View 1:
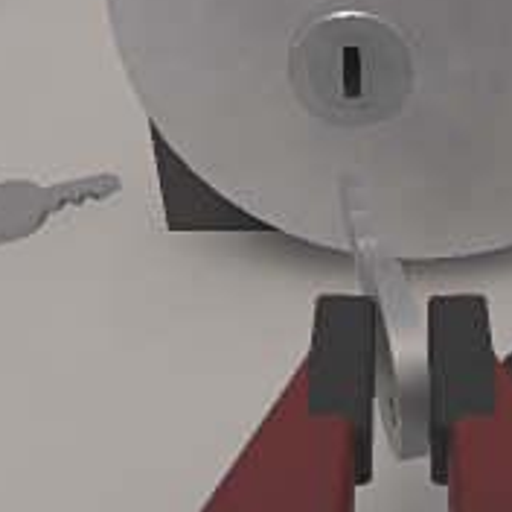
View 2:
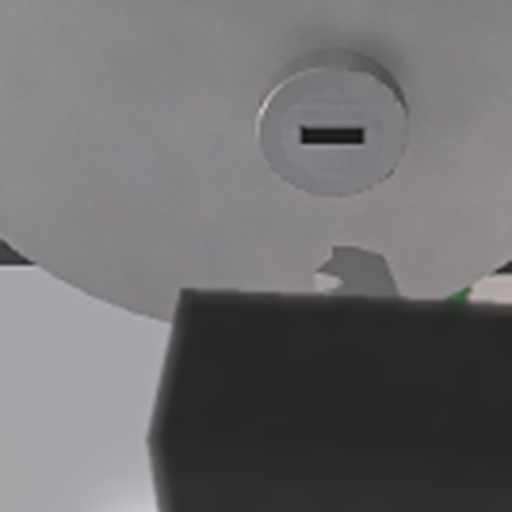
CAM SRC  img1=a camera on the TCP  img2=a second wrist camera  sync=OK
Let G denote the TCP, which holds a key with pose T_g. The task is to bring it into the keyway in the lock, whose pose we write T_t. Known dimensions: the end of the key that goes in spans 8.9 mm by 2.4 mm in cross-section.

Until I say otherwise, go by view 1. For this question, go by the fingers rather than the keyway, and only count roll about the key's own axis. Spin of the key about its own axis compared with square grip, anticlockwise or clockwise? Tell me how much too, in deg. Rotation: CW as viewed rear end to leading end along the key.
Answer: 1° clockwise
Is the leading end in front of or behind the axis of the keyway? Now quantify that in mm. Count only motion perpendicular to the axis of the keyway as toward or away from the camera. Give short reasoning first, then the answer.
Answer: View 1: leading end at (347, 179), keyway at (351, 72)
View 2: leading end at (343, 255), keyway at (332, 135)
Let g be the gap along the axis, d the offset away from view 1's camera, and s the offset to the right in view 1
s ≈ -0.4 mm
In view 1 it looks 14.8 mm out along the axis: 0.46 g + 0.89 d = 14.8
In view 2 it looks 1.5 mm across the axis (right is positive): 1.0 d + 0.05 s = 1.5
Solving: g = 29.2 mm, d = 1.5 mm
Answer: 1.5 mm behind
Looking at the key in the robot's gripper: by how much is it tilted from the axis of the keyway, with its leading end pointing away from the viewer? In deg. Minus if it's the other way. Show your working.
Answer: Leading end at (347, 179)
30 mm back along its center line: (392, 353)
If it were straight, that would be at (345, 333)
The difference has a component of 24.4 px away from the viewer
At about 6.16 px/mm, that's 24.4 / 6.16 = 4.0 mm
Its rear end leans asin(4.0 / 30) = 8° that way, so its leading end points toward the viewer
Answer: -8
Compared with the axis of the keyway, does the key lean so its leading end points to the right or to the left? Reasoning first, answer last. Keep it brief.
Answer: Leading end at (347, 179)
30 mm back along its center line: (392, 353)
If it were straight, that would be at (345, 333)
The difference has a component of 47.7 px to the right
At about 8.95 px/mm, that's 47.7 / 8.95 = 5.3 mm
Its rear end leans asin(5.3 / 30) = 10° that way, so its leading end points to the left
Answer: left
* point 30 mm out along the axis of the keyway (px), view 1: (350, 173)
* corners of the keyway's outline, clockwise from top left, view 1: (342, 47), (359, 47), (361, 97), (344, 97)
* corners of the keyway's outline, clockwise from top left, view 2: (299, 125), (365, 127), (364, 144), (299, 143)
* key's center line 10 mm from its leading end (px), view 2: (355, 293)
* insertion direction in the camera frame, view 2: [-0.01, -0.61, 0.79]
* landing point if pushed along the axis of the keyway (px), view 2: (342, 138)
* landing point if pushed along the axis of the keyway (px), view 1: (349, 80)
